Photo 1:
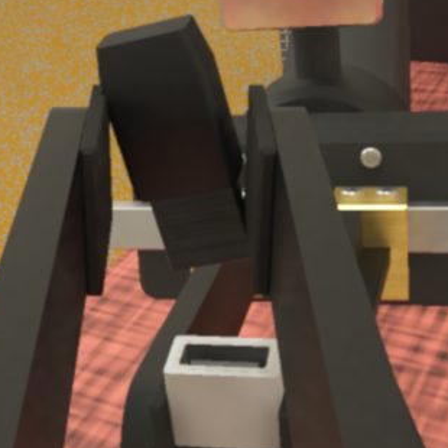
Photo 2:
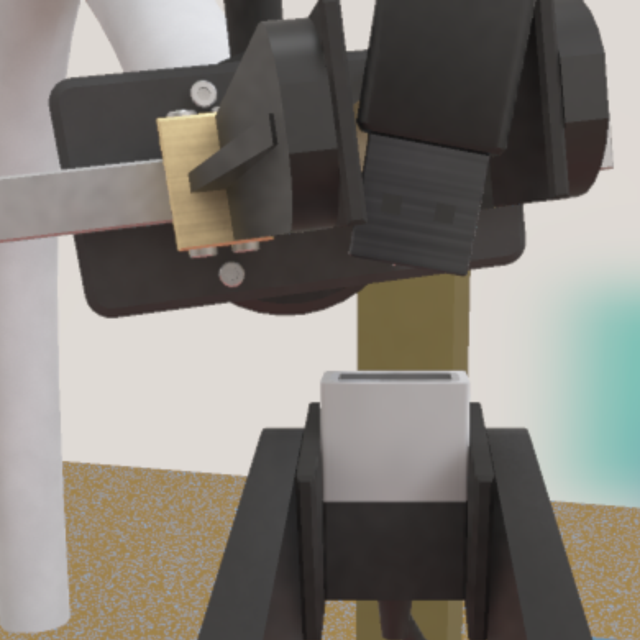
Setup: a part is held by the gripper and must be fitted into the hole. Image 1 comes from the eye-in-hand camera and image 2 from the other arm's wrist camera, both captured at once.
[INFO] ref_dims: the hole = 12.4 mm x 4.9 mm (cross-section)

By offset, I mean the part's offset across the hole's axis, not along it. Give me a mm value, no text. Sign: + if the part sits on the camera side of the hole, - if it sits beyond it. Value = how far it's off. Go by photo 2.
6.0
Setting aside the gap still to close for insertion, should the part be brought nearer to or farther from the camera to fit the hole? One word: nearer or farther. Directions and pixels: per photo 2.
farther
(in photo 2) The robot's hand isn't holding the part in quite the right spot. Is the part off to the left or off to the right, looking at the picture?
It's off to the right.
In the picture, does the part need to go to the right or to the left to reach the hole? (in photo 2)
It needs to go to the left.
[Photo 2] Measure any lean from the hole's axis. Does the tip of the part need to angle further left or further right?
Further right
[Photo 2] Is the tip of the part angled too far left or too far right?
Too far left
